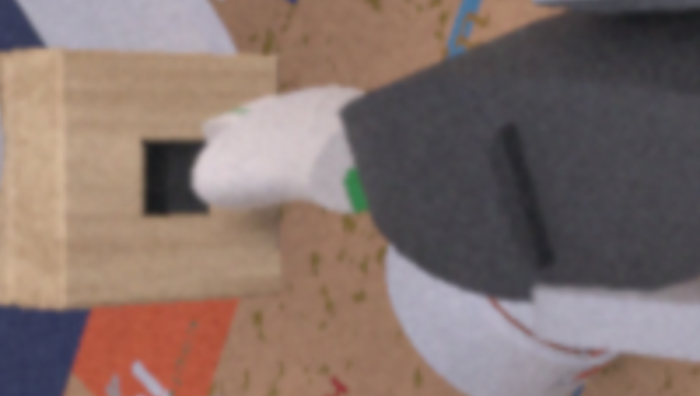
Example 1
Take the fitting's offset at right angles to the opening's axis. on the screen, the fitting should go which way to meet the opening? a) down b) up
a
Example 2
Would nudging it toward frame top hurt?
Yes
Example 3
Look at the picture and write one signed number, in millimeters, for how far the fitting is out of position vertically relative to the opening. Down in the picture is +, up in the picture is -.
-2.4 mm
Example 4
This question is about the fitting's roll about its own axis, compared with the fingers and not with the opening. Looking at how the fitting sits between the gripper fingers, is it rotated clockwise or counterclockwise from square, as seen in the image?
Counterclockwise
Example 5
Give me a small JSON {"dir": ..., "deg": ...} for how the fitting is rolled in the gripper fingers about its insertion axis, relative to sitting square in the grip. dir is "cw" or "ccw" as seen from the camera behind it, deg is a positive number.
{"dir": "ccw", "deg": 20}
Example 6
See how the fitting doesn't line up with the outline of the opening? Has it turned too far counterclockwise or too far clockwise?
counterclockwise
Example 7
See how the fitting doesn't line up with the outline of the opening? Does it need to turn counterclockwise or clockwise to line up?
clockwise
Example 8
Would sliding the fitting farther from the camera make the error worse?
Yes
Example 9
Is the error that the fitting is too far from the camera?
Yes
